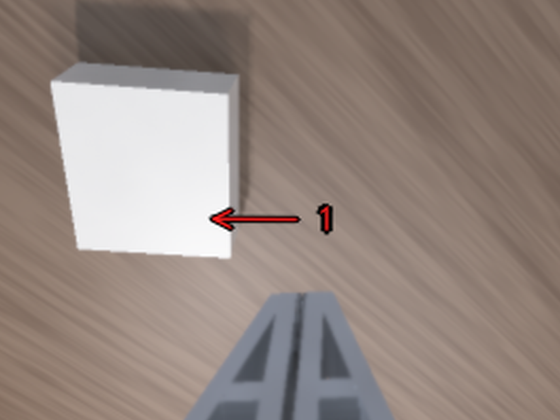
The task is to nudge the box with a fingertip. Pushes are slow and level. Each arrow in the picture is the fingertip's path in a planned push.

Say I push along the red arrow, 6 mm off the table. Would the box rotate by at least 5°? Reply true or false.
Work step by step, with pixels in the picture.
The push goes from (296, 219) to (213, 218).
In the picture, it goes mostly left.
The center of mass is at (156, 163). Projected to the push's height, it's at (161, 156).
The push's line passes below the center of mass.
Pushing left, below the center of mass, turns it clockwise.
Answer: true
